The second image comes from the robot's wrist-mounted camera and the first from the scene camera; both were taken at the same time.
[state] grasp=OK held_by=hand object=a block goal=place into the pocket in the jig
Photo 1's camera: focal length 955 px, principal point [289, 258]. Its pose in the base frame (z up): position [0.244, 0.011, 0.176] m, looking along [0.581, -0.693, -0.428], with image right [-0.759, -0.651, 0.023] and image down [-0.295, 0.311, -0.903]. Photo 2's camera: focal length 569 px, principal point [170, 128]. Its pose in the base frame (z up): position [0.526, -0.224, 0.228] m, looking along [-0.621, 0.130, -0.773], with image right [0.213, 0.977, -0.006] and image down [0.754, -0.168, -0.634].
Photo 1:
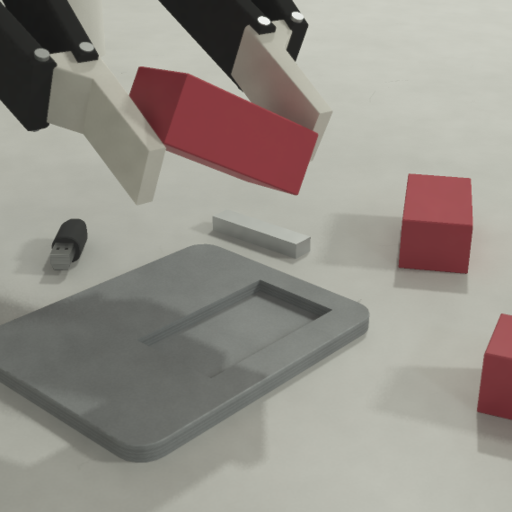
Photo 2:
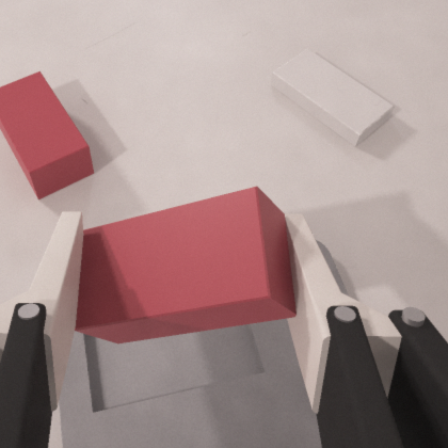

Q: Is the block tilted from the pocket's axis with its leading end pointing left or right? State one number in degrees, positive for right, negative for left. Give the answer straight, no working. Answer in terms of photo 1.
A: -19

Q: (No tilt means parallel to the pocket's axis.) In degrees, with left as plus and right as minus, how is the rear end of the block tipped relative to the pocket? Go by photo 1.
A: -19°

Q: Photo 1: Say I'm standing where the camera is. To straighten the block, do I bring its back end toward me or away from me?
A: Toward

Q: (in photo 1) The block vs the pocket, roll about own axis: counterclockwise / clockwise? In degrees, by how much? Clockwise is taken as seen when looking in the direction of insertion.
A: Clockwise, 13°

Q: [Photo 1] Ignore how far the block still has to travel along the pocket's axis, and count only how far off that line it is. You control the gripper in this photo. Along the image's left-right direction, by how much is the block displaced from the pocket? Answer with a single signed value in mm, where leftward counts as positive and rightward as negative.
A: +9.5 mm

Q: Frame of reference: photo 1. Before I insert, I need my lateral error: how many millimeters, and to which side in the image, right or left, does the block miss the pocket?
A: 9.5 mm, left

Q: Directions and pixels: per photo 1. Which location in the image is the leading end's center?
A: [209, 164]

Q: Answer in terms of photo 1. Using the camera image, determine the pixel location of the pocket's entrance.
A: [237, 324]

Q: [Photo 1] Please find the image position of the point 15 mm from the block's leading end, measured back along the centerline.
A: [224, 121]

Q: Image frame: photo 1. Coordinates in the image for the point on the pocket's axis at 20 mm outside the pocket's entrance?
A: [237, 274]

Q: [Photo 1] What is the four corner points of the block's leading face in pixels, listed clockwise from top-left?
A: [118, 132], [164, 144], [295, 195], [246, 181]

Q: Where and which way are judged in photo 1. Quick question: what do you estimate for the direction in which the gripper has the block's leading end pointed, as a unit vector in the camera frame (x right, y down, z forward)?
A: [-0.32, 0.95, 0.02]

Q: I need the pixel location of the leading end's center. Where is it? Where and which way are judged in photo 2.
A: [200, 280]

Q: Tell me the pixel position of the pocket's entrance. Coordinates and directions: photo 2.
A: [170, 342]

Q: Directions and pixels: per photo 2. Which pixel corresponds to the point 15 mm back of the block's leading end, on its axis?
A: [176, 267]

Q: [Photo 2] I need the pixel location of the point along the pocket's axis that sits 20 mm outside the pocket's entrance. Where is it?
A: [169, 323]

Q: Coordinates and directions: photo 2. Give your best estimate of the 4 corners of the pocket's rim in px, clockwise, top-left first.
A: [80, 314], [237, 281], [265, 372], [92, 412]

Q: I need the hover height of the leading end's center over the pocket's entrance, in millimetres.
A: 62.2 mm

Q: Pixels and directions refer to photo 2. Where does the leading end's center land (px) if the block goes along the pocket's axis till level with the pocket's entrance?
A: [194, 350]

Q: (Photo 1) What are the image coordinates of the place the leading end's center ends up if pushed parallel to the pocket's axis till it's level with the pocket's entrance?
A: [211, 328]
